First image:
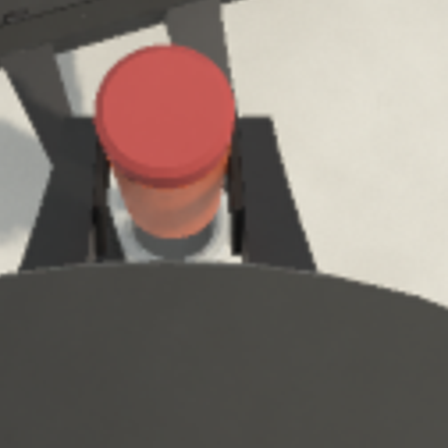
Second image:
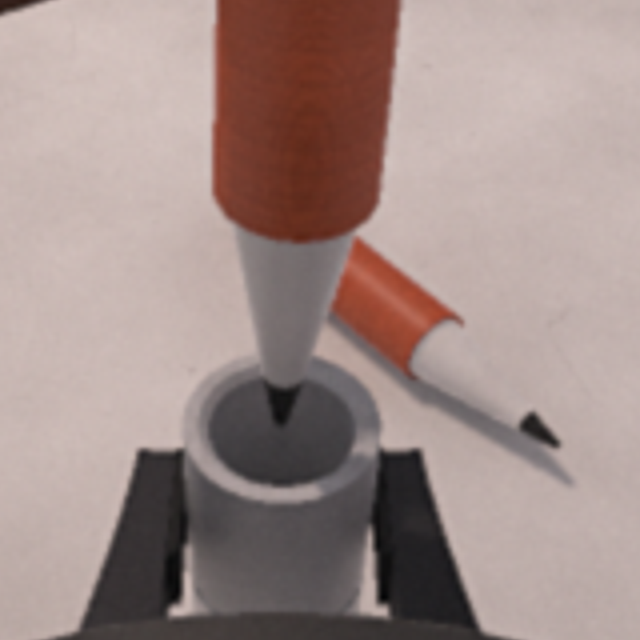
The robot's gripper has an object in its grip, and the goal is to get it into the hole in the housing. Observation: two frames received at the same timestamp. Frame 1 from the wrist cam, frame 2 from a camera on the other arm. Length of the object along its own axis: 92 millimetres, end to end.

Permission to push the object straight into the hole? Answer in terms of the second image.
Yes. It's lined up and straight, so push it straight in.
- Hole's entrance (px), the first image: (173, 217)
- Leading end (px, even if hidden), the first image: (174, 217)
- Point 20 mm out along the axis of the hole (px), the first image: (174, 199)
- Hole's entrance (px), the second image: (282, 423)
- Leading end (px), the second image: (280, 421)
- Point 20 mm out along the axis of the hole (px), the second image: (286, 293)
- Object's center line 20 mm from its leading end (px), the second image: (289, 289)
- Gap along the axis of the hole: 0.2 mm
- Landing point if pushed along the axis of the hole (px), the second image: (280, 422)
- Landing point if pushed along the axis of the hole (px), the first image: (174, 217)
